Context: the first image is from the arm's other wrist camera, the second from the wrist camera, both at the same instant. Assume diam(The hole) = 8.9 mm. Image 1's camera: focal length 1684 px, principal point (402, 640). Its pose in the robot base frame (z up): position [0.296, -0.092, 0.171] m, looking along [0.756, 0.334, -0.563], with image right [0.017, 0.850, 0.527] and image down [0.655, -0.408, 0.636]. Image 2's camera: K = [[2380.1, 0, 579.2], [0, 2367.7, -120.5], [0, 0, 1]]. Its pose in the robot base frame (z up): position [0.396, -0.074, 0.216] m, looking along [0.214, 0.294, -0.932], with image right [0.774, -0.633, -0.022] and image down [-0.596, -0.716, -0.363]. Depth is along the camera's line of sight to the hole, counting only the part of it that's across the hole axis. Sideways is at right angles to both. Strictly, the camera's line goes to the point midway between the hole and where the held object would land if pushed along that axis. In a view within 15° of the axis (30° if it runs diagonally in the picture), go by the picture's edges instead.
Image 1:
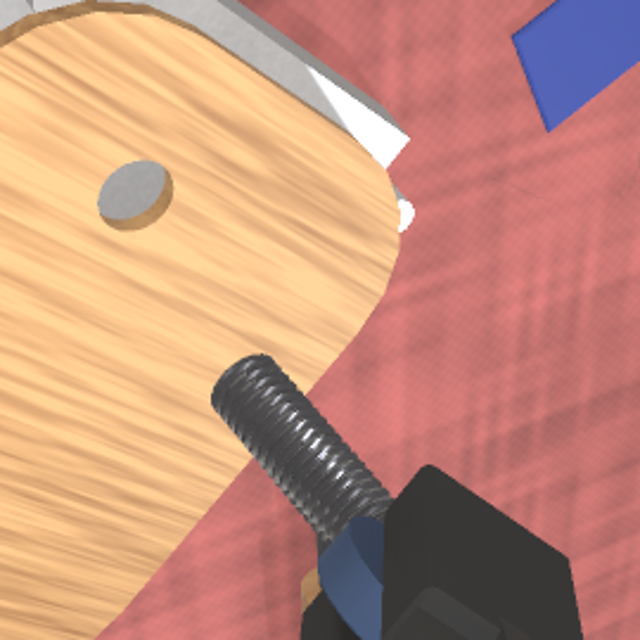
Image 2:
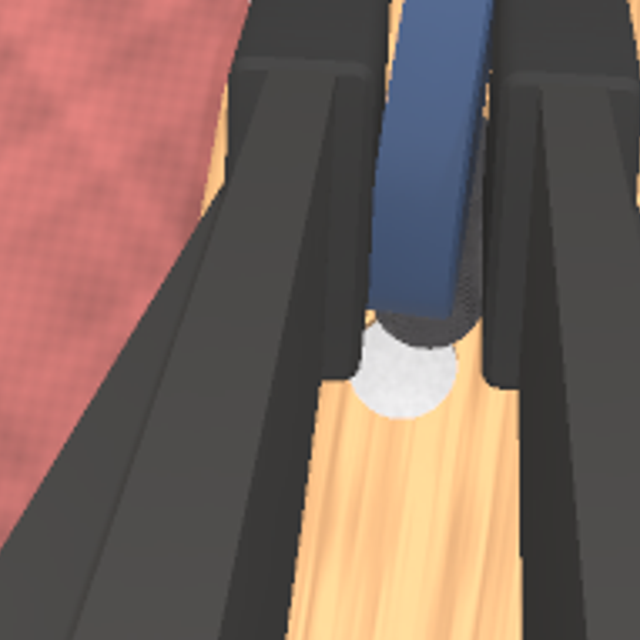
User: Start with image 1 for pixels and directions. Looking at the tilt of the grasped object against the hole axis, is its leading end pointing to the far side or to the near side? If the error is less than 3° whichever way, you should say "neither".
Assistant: Near side
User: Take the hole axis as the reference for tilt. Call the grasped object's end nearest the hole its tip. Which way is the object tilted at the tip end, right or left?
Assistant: Left
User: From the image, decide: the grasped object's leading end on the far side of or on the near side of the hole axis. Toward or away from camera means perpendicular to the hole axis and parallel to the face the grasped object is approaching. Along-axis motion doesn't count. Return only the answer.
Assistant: Far side
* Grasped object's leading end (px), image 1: (242, 382)
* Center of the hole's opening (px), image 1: (136, 196)
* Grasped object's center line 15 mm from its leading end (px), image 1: (329, 485)
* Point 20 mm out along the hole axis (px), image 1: (212, 304)
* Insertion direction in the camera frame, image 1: [-0.48, -0.70, 0.54]
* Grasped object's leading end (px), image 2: (429, 298)
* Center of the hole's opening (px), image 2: (402, 363)
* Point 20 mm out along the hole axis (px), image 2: (399, 319)
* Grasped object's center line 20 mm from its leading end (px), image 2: (436, 172)
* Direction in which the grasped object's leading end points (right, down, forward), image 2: [-0.08, 0.54, 0.84]
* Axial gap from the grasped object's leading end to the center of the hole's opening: 30.3 mm
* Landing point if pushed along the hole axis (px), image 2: (429, 368)
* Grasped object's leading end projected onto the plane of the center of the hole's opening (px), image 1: (123, 211)
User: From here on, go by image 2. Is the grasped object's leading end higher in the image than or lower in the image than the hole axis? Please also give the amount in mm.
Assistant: Lower, 0.3 mm
